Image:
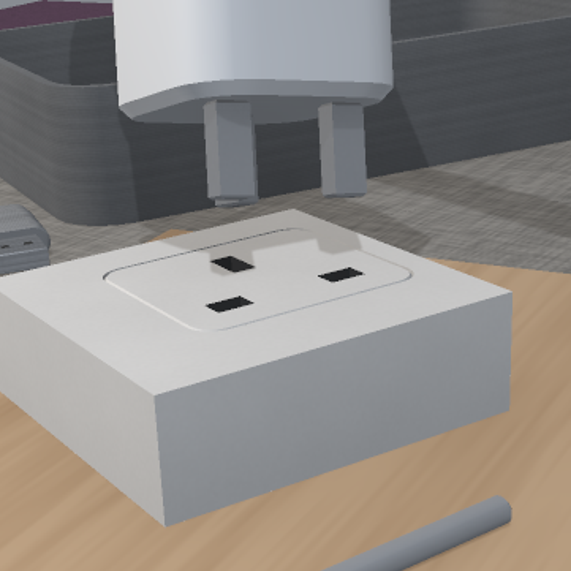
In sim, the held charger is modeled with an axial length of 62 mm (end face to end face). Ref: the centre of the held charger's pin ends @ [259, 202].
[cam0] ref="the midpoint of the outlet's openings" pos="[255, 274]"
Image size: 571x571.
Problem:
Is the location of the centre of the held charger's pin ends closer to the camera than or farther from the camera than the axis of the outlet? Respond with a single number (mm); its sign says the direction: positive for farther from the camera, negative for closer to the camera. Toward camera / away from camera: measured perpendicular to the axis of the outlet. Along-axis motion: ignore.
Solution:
4.8
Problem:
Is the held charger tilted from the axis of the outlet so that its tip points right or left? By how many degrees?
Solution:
0 degrees
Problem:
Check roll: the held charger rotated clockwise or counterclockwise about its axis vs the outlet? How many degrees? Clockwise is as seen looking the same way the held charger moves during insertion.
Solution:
0 degrees
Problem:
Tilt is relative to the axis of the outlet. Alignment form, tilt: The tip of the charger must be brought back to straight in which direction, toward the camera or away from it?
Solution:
The tip must be brought back 19° away from the camera.
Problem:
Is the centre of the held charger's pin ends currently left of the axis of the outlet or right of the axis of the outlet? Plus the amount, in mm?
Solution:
Right, 1.3 mm
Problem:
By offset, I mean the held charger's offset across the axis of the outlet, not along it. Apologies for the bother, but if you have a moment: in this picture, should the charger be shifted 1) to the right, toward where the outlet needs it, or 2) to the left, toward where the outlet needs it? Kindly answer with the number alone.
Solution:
2
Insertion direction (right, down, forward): [0.06, 0.92, 0.39]
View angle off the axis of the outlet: 71 degrees
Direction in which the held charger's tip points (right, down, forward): [0.05, 1.00, 0.07]
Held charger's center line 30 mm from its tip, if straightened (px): [250, 22]
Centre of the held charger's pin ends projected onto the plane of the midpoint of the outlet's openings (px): [262, 265]
